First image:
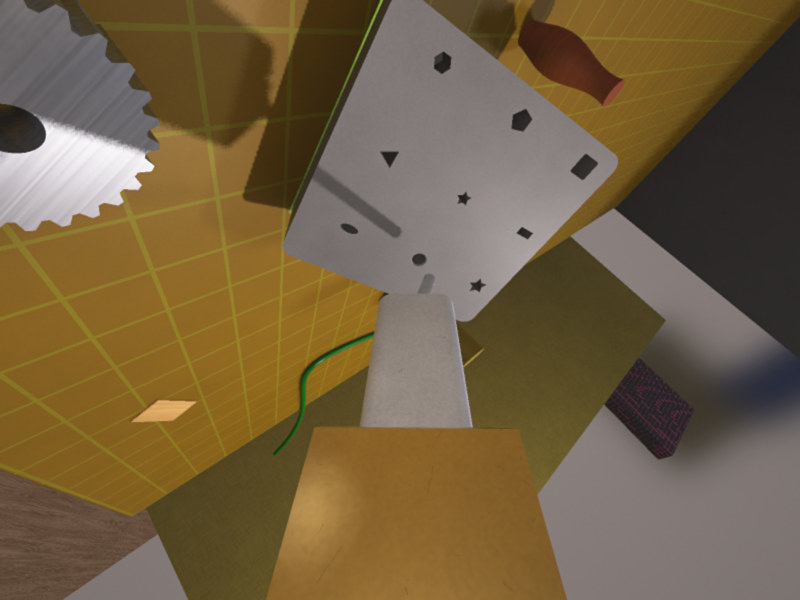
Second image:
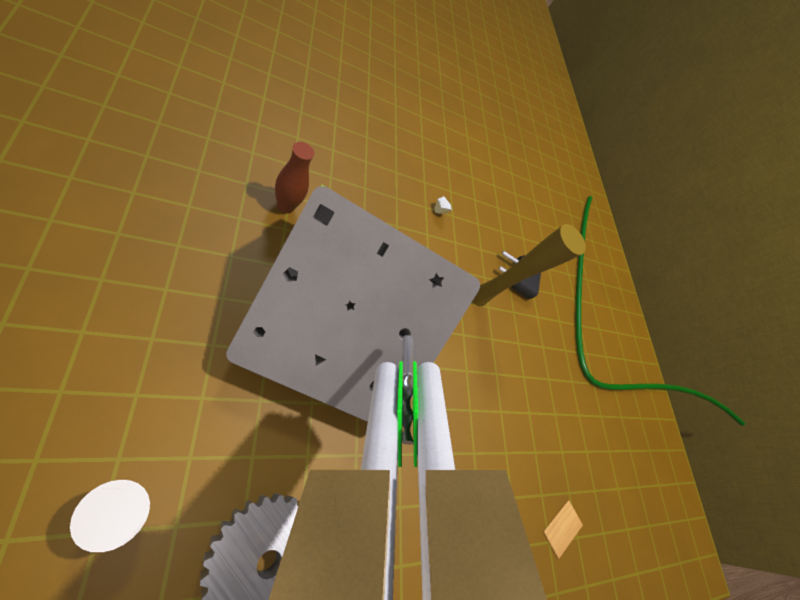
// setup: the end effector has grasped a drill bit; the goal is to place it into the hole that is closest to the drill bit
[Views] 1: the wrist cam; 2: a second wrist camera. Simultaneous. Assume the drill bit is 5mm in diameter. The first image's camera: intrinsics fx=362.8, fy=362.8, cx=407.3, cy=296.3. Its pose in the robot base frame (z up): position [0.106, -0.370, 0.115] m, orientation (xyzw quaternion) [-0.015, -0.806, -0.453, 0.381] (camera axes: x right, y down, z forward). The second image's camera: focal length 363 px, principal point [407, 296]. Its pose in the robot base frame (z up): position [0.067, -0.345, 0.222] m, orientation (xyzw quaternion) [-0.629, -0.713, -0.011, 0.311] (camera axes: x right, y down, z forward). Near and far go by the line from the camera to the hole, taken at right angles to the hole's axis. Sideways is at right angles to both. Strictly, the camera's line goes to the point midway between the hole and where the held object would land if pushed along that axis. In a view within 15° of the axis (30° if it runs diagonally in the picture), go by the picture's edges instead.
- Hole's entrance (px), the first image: [418, 259]
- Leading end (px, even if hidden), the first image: [429, 278]
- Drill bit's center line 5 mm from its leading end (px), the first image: [427, 284]
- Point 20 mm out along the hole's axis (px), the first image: [425, 289]
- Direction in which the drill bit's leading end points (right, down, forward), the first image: [0.24, -0.52, 0.82]
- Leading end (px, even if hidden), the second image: [407, 338]
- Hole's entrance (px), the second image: [404, 334]
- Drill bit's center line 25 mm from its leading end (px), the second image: [407, 375]
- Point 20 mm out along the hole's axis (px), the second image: [411, 348]
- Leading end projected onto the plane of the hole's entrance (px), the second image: [403, 329]
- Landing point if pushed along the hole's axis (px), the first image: [425, 258]

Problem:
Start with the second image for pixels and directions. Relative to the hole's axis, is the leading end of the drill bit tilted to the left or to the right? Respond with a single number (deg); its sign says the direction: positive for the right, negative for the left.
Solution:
16

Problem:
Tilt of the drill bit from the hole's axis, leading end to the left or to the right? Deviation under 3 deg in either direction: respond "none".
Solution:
Right

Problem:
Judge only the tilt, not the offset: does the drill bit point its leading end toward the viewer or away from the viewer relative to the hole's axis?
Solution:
Toward

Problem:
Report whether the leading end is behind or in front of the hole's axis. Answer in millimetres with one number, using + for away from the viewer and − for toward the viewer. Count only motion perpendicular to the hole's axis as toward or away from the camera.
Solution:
-2.8

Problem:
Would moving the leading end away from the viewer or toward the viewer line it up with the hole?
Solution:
Away
